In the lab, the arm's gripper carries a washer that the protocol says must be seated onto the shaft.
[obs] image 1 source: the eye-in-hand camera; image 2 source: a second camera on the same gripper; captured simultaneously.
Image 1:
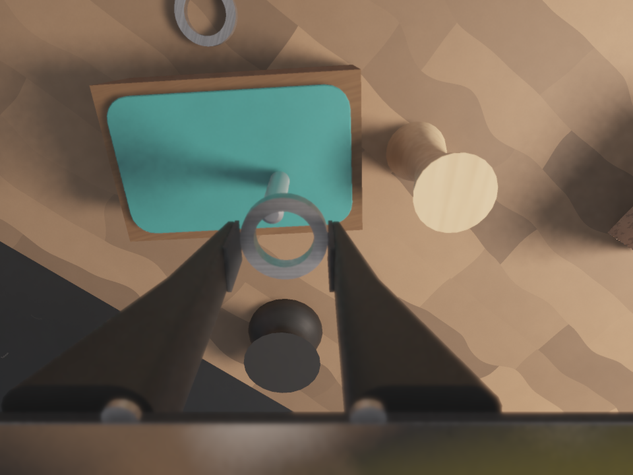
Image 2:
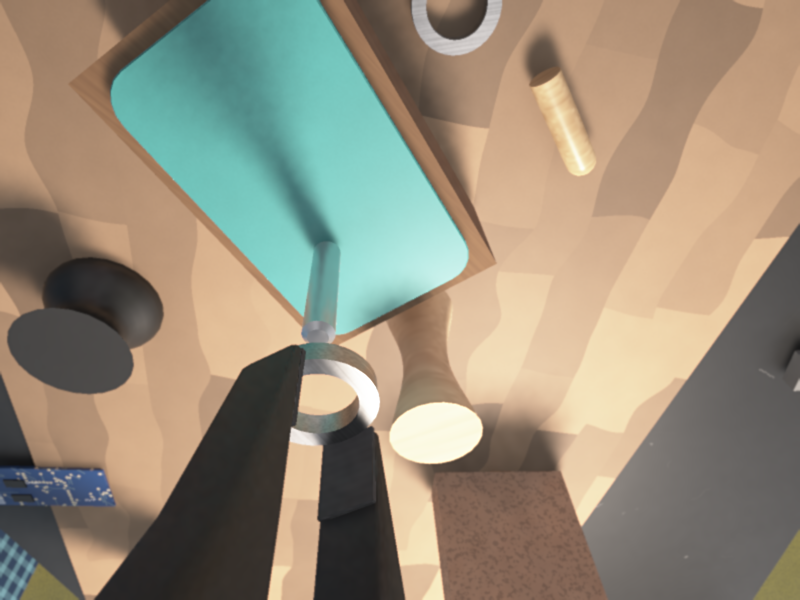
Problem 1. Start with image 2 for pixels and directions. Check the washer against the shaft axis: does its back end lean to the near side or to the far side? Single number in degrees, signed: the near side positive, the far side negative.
2
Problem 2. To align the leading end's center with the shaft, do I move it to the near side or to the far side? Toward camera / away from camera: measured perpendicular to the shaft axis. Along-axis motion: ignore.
near side
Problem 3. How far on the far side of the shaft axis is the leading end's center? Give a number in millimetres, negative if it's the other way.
5.9
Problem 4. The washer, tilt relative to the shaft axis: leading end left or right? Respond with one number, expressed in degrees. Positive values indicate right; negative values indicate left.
-2
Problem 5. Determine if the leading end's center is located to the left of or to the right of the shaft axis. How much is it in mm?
right, 1.3 mm
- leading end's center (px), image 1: (285, 233)
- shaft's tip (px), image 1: (271, 214)
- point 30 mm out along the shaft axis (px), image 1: (261, 253)
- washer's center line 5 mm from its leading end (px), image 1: (284, 239)
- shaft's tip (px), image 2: (317, 338)
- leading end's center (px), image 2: (318, 387)
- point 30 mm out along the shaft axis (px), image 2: (307, 438)
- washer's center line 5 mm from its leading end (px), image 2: (317, 402)
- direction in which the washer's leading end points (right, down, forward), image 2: [-0.09, -0.57, 0.81]
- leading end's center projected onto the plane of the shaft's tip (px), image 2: (321, 356)
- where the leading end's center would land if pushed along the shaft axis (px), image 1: (287, 221)
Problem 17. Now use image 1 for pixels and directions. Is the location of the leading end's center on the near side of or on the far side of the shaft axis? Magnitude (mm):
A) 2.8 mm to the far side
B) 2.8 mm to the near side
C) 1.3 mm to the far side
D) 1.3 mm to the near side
C
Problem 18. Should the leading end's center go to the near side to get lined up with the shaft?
yes
